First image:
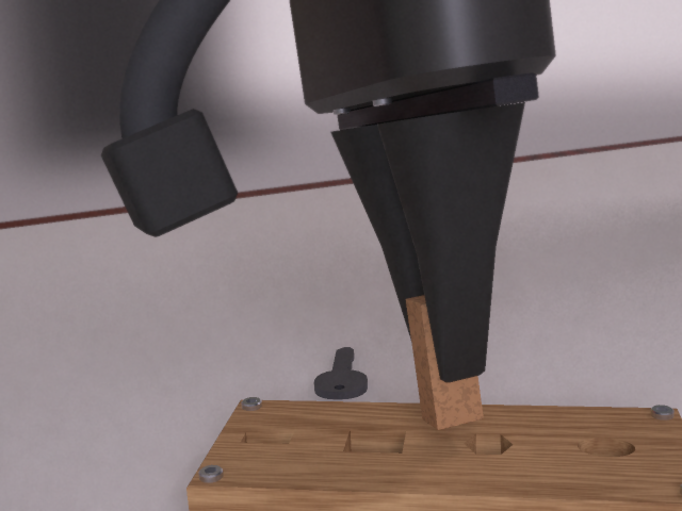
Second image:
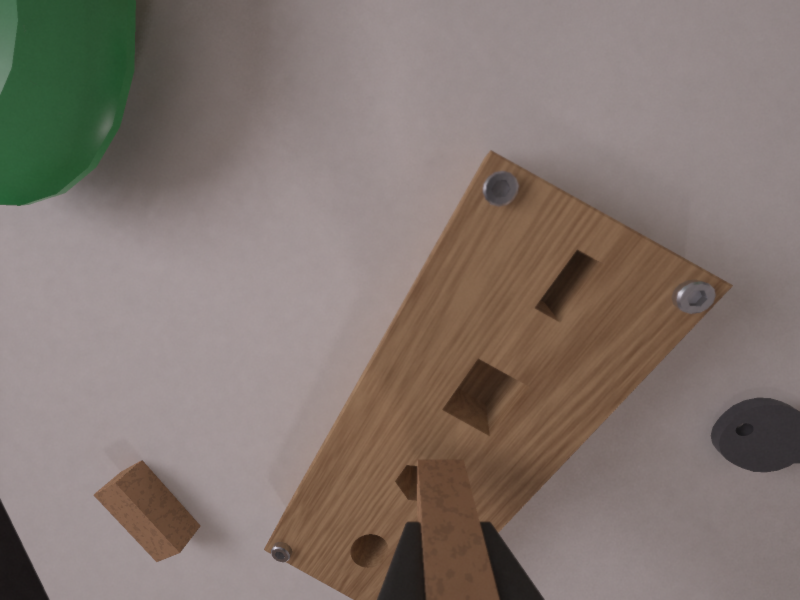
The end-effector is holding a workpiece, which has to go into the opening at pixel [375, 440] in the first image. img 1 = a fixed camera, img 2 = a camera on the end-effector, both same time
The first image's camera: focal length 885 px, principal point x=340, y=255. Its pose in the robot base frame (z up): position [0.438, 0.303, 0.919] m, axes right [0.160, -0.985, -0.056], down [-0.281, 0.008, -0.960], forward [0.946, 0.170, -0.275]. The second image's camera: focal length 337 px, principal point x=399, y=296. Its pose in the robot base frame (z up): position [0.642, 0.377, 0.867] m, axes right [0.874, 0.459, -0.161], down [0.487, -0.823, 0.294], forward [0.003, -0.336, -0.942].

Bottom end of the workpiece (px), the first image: x=452, y=419
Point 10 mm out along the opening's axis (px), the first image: x=373, y=410
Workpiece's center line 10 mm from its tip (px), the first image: x=448, y=386
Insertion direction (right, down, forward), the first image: [0.06, 0.96, 0.28]
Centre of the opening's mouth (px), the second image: x=484, y=398
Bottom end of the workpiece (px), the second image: x=439, y=483
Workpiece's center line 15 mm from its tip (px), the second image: x=448, y=540
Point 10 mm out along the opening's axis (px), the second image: x=487, y=425
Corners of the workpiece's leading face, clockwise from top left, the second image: x=417, y=458, x=463, y=458, x=460, y=506, x=416, y=506
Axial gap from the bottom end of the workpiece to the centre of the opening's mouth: 7.1 mm
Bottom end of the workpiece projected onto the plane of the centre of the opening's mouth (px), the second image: x=440, y=461
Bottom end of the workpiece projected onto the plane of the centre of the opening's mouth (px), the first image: x=453, y=441
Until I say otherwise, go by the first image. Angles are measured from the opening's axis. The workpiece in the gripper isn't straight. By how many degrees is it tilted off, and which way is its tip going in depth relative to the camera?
8°, tip toward the camera
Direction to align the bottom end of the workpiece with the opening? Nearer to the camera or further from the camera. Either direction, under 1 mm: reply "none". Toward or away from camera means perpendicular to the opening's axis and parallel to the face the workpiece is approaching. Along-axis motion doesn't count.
Further
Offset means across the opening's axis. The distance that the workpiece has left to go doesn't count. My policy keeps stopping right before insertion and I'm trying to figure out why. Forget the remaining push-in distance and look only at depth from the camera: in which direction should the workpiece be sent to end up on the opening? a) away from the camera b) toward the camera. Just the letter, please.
a
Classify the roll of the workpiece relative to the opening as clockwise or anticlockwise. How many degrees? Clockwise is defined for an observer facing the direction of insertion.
Anticlockwise, 28°
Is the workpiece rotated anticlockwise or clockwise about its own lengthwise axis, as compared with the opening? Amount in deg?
Anticlockwise, 28°
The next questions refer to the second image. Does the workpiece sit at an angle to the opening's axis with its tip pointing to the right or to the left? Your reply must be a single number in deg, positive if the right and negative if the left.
-9
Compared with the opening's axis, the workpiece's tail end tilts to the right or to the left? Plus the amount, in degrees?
Right, 9°
